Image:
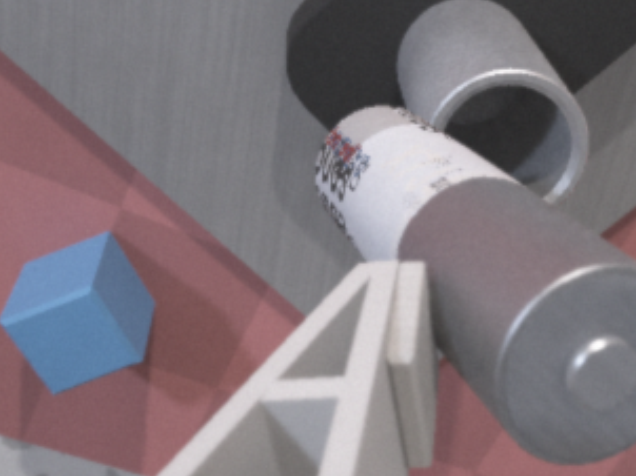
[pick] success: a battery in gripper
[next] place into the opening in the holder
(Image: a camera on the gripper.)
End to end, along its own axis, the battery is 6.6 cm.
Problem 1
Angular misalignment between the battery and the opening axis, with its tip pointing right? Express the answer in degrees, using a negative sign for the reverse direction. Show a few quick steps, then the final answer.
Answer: Tip at (381,172)
50 mm back along its center line: (527,304)
If it were straight, that would be at (422,378)
The difference has a component of 123.2 px right
At about 10.56 px/mm, that's 123.2 / 10.56 = 11.7 mm
Its rear end leans asin(11.7 / 50) = 14° that way, so its tip points left
Answer: -14
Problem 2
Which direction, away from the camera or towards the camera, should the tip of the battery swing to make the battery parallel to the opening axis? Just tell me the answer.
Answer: Towards
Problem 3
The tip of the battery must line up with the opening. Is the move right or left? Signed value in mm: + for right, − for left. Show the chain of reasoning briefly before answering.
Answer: Tip at (381,172), opening at (507,152)
Gap along the axis ≈ 14.5 mm
Pushed straight in, it lands at (373,134)
Its miss has a component of 120.3 px left
Scale that way ≈ 6.65 px/mm
Offset = 120.3 / 6.65 = 18.1 mm
Answer: 18.1
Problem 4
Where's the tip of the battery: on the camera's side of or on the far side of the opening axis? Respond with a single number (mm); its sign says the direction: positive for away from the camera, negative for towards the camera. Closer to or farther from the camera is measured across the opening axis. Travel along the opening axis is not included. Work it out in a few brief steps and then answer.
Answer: Tip at (381,172), opening at (507,152)
Gap along the axis ≈ 14.5 mm
Pushed straight in, it lands at (373,134)
Its miss has a component of 60.8 px towards the camera
Scale that way ≈ 6.25 px/mm
Offset = 60.8 / 6.25 = 9.7 mm
Answer: -9.7
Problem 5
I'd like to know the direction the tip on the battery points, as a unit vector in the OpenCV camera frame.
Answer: [-0.39, -0.37, 0.84]
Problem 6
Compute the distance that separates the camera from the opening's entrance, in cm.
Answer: 15.9 cm
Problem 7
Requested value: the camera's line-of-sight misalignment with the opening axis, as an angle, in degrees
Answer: 24
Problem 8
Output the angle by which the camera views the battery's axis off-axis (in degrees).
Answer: 21
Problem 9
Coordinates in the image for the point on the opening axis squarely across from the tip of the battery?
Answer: (526,191)
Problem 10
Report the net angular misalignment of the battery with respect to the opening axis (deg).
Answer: 14
